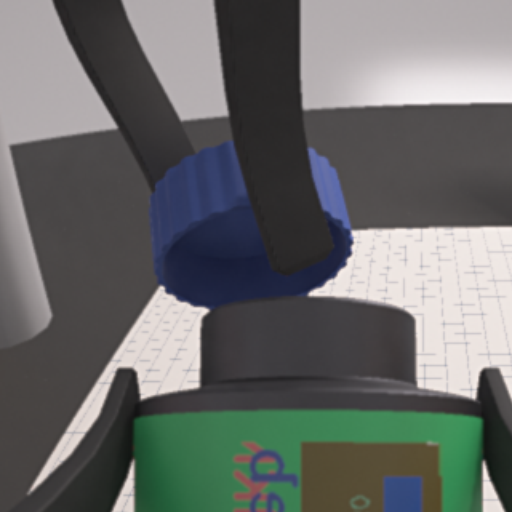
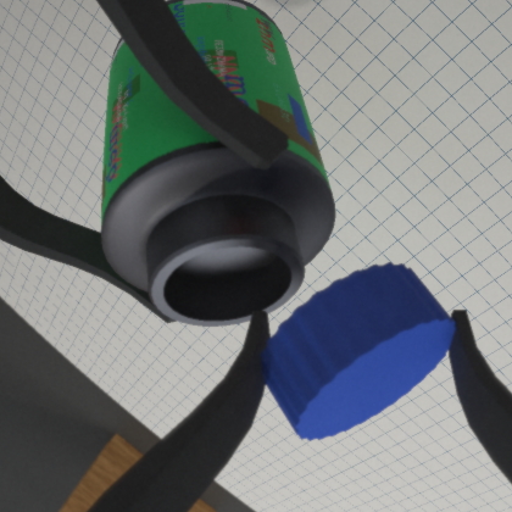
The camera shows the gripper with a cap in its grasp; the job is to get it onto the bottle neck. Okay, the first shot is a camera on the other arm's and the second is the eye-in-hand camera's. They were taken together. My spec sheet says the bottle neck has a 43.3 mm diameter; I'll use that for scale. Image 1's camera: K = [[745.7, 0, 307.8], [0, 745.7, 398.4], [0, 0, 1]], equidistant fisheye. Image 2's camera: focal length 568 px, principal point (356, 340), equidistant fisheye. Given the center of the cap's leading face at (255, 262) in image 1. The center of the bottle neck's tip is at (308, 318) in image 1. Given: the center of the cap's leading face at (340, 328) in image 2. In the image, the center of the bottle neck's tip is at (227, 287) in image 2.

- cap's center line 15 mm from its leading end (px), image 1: (246, 211)
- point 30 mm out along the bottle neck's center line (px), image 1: (308, 180)
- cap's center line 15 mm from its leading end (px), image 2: (372, 373)
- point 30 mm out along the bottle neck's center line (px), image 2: (245, 388)
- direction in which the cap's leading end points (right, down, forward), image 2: [-0.54, -0.76, 0.37]
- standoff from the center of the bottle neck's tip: 18.5 mm
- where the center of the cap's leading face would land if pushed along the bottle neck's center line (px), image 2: (325, 270)
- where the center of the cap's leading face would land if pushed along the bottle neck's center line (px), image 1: (254, 338)
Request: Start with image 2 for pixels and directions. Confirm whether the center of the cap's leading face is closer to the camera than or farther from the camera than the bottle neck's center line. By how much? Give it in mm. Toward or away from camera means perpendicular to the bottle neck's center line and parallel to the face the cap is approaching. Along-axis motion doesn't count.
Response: farther, 2.1 mm
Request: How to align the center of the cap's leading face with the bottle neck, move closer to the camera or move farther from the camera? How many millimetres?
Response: closer, 2.1 mm
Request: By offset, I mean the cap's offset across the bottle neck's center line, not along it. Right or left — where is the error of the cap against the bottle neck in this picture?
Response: Right
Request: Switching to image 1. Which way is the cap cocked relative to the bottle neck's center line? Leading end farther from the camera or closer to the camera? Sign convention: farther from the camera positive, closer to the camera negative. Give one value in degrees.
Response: -15.9
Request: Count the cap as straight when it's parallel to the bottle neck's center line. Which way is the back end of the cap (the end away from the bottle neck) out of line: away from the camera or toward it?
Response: Away from the camera
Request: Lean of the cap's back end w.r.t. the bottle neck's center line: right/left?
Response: left
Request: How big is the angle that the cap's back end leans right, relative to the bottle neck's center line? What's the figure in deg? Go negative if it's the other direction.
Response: -9.5
